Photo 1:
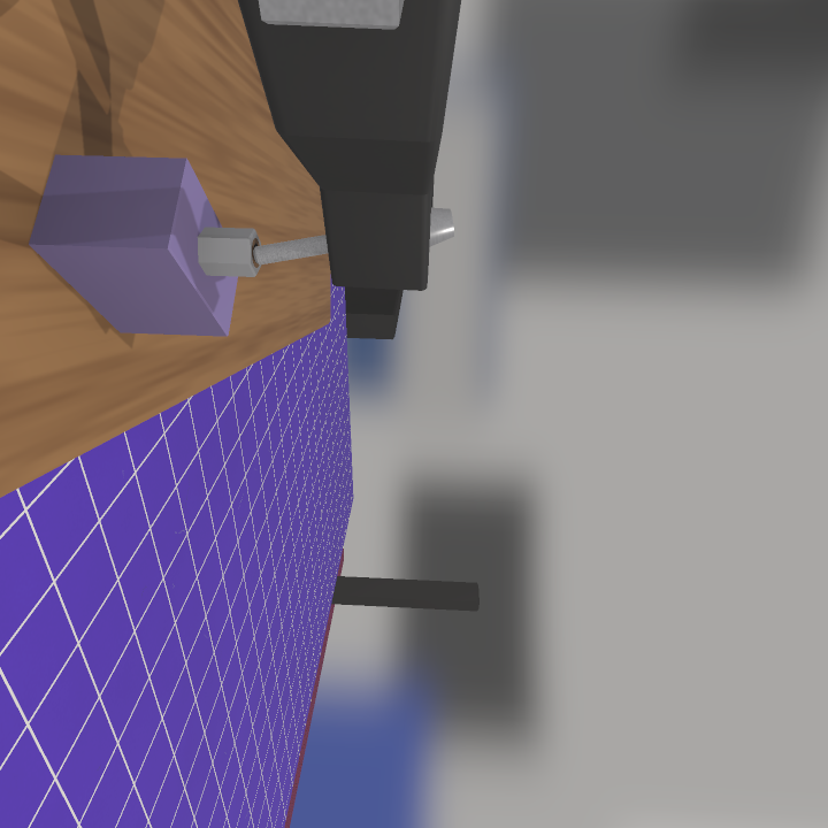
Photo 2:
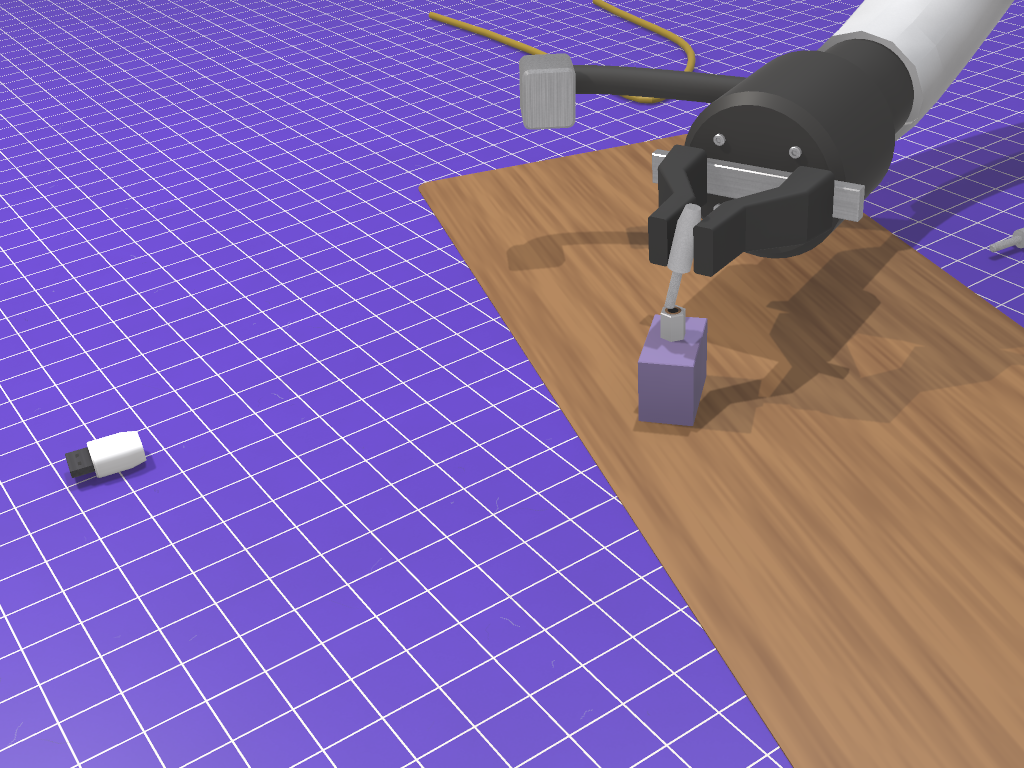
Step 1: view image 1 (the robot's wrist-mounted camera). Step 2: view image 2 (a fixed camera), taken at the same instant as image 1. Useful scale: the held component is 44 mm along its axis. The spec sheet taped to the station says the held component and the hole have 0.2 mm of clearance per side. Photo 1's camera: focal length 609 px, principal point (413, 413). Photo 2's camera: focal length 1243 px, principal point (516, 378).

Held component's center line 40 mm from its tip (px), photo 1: (433, 226)
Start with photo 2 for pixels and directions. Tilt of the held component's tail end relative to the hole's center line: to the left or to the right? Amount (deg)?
Right, 12 deg
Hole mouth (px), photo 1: (256, 253)
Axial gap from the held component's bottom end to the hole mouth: 0.4 mm
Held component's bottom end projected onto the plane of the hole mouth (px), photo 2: (669, 308)
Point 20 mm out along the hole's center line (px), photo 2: (673, 265)
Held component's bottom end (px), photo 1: (255, 256)
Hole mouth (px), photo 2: (673, 310)
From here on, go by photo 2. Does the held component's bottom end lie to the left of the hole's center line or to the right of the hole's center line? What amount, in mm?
Left, 1.6 mm
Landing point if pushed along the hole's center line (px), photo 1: (253, 256)
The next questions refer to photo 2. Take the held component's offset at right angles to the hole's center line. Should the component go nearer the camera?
Yes
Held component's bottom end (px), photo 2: (669, 307)
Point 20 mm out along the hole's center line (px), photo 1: (344, 255)
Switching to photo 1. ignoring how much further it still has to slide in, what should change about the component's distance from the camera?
make it farther
